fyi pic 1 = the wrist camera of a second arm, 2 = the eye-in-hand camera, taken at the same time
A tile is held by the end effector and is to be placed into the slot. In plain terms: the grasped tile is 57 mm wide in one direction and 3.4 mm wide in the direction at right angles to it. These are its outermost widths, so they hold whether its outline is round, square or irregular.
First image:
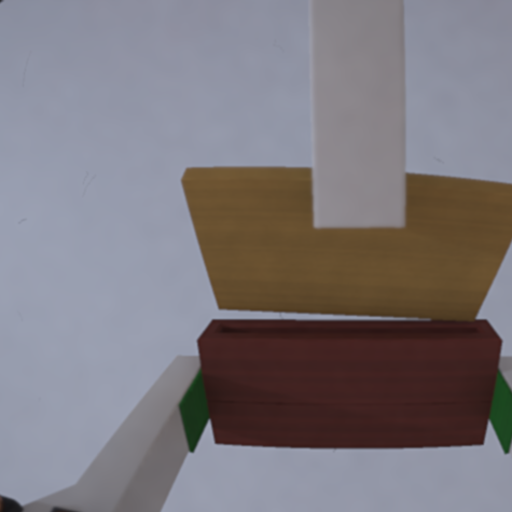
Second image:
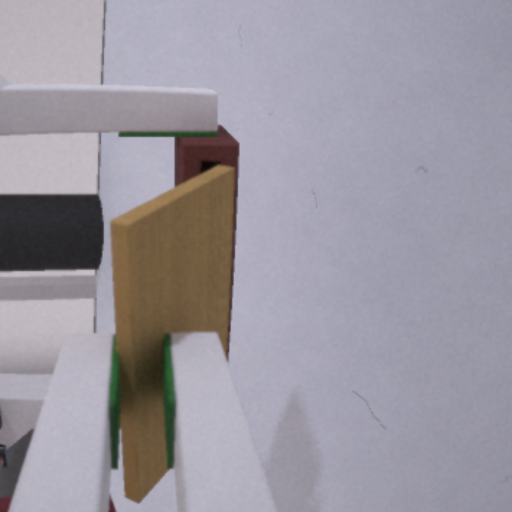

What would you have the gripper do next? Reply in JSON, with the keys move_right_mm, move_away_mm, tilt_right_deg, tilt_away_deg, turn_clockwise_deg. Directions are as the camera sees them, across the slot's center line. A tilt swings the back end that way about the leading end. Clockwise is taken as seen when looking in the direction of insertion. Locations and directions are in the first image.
{"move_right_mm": 0.5, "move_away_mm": -3.0, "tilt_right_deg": -3, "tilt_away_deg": 33, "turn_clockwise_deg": 0}

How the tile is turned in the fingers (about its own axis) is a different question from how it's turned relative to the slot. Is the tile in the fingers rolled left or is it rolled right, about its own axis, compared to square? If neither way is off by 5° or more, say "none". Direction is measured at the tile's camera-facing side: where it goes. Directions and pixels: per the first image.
none
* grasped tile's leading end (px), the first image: (347, 309)
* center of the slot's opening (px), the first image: (349, 328)
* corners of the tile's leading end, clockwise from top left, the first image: (221, 298), (471, 309), (473, 321), (218, 310)
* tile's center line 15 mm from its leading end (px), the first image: (351, 264)
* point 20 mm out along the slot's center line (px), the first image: (349, 236)
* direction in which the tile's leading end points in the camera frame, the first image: [-0.03, 0.58, 0.81]
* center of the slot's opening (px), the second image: (207, 293)
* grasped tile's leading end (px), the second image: (222, 297)
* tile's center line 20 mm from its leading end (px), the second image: (175, 341)
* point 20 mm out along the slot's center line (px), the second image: (218, 337)
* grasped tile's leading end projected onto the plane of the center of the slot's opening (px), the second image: (220, 291)
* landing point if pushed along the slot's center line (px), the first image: (347, 323)
